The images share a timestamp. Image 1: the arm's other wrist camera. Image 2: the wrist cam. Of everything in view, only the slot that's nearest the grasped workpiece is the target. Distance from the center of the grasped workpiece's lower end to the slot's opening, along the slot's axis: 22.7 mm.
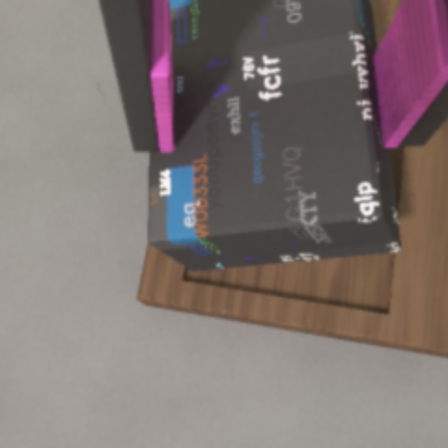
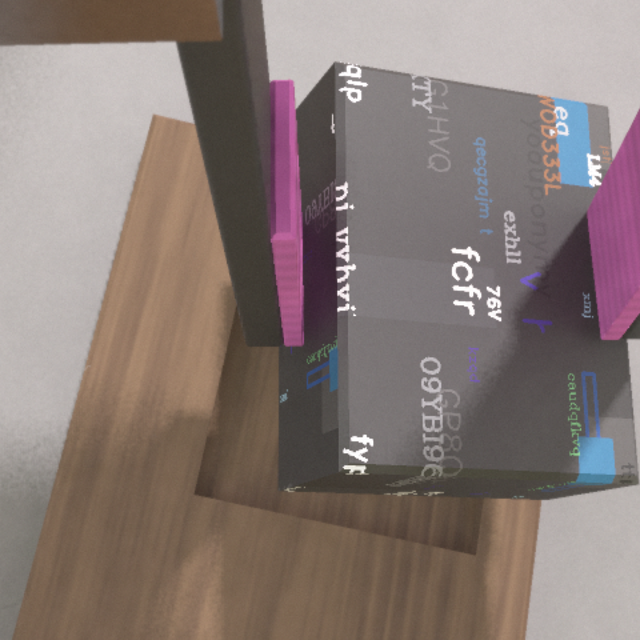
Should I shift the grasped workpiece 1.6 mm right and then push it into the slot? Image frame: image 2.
No. That move goes the wrong way. Tilt the grasped workpiece's upper end 11° left and 2° up in the image, pivoting on its bottom. Turn it 12° clockwise, as seen from its upper end. Move the grasped workpiece 1.6 mm left. Then push it straight in.

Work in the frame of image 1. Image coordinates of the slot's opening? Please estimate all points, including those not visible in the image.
(299, 174)

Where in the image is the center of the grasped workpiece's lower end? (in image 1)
(286, 137)

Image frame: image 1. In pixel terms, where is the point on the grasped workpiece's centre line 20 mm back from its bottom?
(257, 96)

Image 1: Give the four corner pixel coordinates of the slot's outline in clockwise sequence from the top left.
(223, 55), (411, 72), (389, 314), (181, 280)

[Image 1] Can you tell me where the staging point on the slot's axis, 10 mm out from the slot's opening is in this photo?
(297, 159)

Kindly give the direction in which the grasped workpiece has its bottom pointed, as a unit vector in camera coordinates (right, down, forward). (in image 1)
[0.37, 0.40, 0.84]

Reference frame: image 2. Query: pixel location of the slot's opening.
(367, 353)

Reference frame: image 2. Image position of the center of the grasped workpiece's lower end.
(409, 315)

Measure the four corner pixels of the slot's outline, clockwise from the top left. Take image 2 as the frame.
(267, 168), (520, 229), (476, 555), (193, 494)

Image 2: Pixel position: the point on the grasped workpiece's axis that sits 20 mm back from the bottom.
(476, 277)

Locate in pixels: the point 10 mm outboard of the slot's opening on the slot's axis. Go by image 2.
(380, 336)

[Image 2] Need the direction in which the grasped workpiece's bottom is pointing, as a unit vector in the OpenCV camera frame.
[-0.33, 0.26, 0.90]

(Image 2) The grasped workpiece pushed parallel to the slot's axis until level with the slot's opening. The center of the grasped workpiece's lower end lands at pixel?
(377, 356)

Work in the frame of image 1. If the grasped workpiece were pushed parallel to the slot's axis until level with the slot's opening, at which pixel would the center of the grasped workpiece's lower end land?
(292, 172)

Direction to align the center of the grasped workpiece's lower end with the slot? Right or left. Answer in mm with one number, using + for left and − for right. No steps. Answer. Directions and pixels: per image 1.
-1.6
